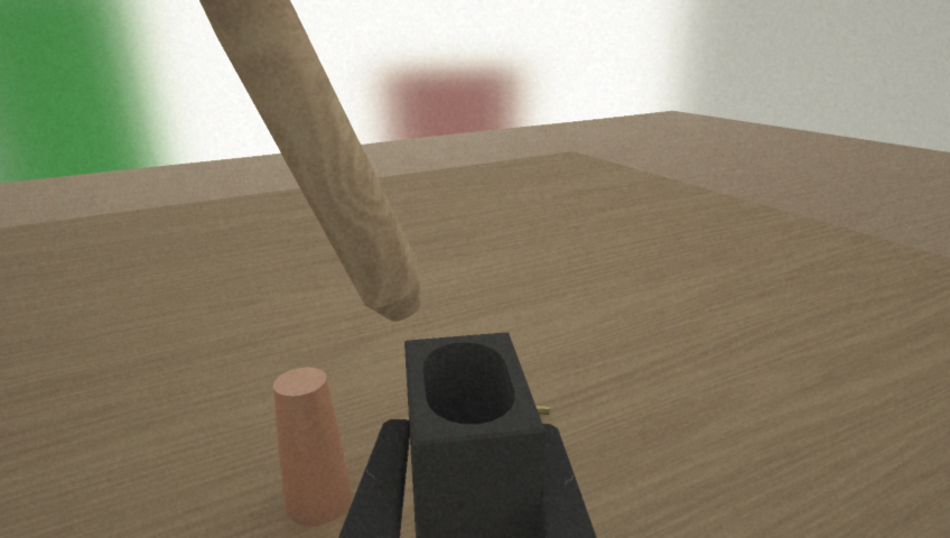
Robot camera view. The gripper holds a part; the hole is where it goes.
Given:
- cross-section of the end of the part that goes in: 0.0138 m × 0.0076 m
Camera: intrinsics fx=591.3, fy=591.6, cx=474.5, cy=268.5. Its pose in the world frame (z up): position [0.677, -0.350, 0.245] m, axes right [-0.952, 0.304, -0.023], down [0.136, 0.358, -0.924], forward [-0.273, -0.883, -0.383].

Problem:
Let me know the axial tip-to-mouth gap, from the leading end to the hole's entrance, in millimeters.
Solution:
11.1 mm
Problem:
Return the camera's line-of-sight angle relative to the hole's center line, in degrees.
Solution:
52 deg
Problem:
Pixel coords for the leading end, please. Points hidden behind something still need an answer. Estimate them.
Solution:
(403, 304)
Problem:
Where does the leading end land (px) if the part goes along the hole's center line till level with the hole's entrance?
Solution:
(407, 371)
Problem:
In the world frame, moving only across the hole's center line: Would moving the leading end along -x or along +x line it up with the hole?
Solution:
-x
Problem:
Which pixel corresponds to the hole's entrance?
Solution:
(467, 379)
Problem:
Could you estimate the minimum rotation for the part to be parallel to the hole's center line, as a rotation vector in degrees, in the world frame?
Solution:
[-7, -21, 2]
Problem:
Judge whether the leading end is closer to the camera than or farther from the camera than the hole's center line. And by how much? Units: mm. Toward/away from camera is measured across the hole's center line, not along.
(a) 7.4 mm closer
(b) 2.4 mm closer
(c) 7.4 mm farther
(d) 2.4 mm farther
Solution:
d
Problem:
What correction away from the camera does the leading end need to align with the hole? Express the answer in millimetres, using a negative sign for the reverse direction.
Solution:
-2.4
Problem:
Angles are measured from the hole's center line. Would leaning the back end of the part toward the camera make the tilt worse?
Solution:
No
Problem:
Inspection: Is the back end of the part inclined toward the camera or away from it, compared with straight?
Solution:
The back end is inclined 2° away from the camera.
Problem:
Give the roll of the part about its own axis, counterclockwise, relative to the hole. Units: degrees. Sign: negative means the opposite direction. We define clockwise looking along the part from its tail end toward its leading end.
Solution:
0
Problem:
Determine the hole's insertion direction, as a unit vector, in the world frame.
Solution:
[0.00, -0.09, -1.00]
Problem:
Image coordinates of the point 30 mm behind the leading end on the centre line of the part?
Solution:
(292, 88)
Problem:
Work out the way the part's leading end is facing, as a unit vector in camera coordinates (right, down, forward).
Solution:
[0.36, 0.83, 0.43]
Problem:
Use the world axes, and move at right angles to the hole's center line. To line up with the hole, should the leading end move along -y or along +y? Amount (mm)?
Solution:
+y, 4.3 mm
